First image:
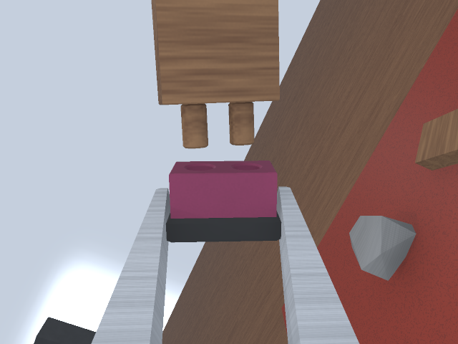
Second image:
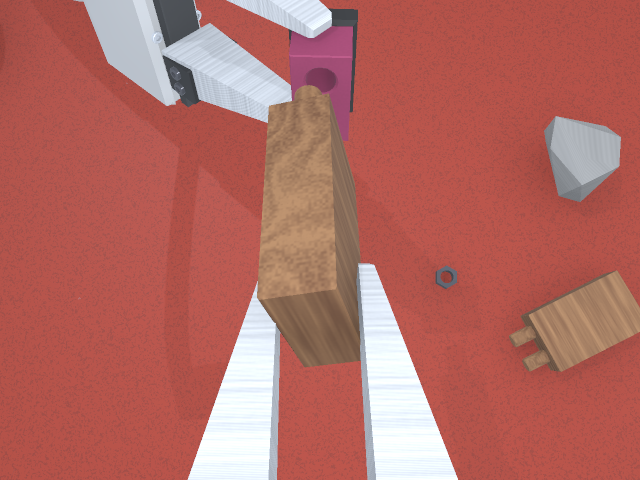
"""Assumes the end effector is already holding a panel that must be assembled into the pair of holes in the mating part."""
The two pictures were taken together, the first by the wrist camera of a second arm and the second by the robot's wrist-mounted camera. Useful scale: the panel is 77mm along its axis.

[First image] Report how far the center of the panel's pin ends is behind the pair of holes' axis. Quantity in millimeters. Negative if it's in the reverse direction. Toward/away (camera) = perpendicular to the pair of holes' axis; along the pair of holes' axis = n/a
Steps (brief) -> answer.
The first image: tip at [219, 145], pair of holes at [223, 166]
The second image: tip at [314, 115], pair of holes at [320, 102]
Let g be the gap along the axis, d the offset away from the first image's camera, and s the offset to the right in the first image
s ≈ -1.2 mm
In the first image it looks 7.2 mm out along the axis: 0.97 g + 0.23 d = 7.2
In the second image it looks -1.6 mm across the axis (right is positive): 1.0 d + 0.06 s = -1.6
Solving: g = 7.8 mm, d = -1.5 mm
Answer: -1.5

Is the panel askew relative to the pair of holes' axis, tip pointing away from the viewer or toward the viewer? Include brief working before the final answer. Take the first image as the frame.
If it were straight, the panel would be seen about 80° from end-on
It's seen about 84° from end-on
Its back end leans 84 - 80 = 4° away from the viewer, so its tip points toward the viewer
Answer: Toward

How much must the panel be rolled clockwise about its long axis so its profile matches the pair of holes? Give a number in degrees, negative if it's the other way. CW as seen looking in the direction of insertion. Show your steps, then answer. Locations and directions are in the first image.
Across its tip, its midline runs from [183, 148] to [253, 143]
Matched to the pair of holes, that would run from [183, 147] to [255, 144]
So it's rolled about 13° anticlockwise
Answer: 13

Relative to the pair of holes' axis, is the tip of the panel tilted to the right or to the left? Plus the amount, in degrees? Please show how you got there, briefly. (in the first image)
Tip at [219, 145]
30 mm back along its center line: [215, 54]
If it were straight, that would be at [218, 54]
The difference has a component of 2.7 px to the left
At about 3.06 px/mm, that's 2.7 / 3.06 = 0.9 mm
Its back end leans asin(0.9 / 30) = 2° that way, so its tip points to the right
Answer: 2° right

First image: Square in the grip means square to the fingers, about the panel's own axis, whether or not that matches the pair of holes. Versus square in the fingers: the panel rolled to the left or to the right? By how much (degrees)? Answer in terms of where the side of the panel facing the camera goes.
13° right
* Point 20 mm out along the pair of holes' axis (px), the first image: [222, 109]
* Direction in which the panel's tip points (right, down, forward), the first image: [0.04, 0.98, 0.18]
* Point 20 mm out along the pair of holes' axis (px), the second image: [318, 145]
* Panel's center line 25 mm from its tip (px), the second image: [315, 172]
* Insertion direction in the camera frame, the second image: [0.04, -0.82, 0.57]
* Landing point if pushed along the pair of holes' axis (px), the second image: [316, 99]
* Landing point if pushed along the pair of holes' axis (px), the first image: [219, 167]

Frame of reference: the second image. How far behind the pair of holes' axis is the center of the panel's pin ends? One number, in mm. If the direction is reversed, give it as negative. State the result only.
-1.1
